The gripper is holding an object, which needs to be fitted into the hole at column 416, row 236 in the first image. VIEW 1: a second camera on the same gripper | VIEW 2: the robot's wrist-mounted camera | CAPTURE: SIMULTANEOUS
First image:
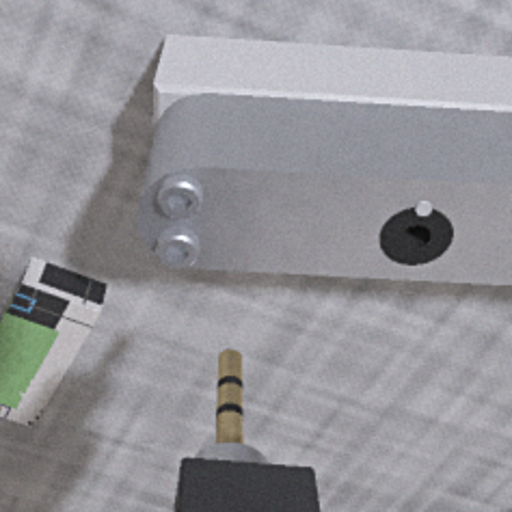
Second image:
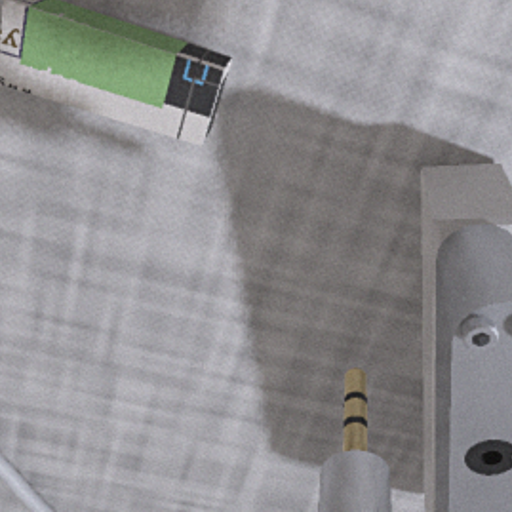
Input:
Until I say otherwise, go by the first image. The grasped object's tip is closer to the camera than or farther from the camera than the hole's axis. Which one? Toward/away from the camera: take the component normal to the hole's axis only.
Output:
Farther
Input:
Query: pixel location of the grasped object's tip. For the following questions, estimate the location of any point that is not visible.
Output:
[230, 354]
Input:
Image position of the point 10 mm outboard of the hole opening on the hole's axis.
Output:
[443, 304]
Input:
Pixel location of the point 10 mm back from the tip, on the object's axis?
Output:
[229, 431]
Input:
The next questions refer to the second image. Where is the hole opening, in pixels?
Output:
[491, 457]
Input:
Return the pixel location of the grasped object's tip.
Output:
[355, 372]
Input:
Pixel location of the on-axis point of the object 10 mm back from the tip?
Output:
[355, 440]
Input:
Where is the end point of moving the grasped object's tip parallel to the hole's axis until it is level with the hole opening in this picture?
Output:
[355, 372]
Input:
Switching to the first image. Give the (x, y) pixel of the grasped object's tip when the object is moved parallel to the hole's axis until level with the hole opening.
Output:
[230, 353]
